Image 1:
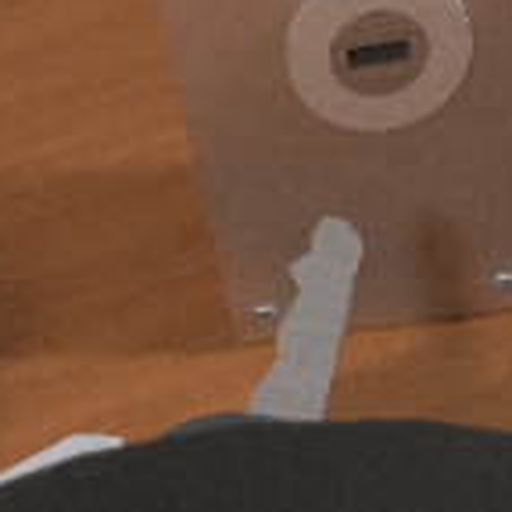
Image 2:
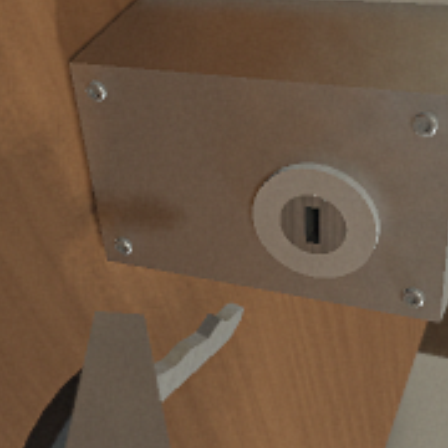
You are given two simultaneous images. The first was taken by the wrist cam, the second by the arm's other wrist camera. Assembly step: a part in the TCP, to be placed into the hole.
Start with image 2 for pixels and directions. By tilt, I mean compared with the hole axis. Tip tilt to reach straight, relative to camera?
10° toward the camera.
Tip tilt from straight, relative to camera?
10° away from the camera.
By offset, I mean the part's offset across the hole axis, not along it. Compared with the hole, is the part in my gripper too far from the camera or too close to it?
It's too close to the camera.
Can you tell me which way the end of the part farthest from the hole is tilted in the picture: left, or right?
Left
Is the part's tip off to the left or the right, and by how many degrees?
The right, 9°
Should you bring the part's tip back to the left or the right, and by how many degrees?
The left, 9°
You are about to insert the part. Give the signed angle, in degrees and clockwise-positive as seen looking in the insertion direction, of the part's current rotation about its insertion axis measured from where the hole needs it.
+14°
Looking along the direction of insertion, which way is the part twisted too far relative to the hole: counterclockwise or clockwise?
clockwise
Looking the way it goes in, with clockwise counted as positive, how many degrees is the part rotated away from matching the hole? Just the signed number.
+14
